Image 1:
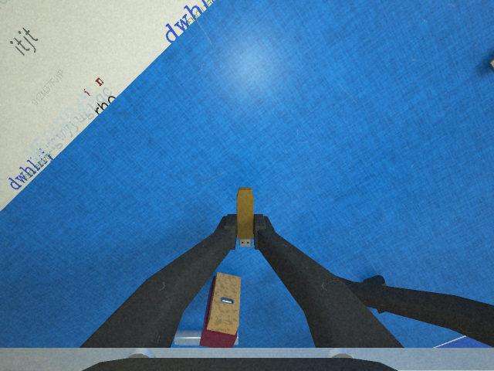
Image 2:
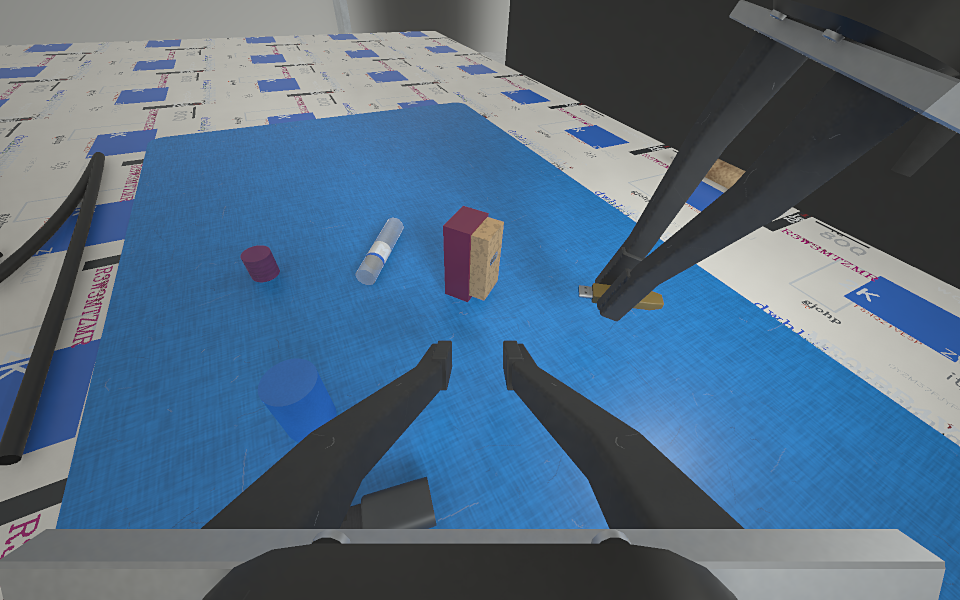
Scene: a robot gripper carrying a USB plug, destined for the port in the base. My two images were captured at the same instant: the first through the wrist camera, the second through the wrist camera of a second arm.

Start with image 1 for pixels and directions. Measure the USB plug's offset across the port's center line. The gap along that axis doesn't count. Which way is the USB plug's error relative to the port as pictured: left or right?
Left

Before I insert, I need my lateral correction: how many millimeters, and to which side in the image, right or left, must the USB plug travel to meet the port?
1.3 mm, right

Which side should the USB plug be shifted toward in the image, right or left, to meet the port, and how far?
Right, 1.3 mm

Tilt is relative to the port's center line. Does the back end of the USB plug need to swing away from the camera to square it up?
Yes

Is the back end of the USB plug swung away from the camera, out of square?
No

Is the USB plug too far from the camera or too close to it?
Too far from the camera, by 3.2 mm.

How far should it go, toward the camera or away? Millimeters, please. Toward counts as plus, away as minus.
+3.2 mm

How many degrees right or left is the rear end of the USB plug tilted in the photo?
16° left.
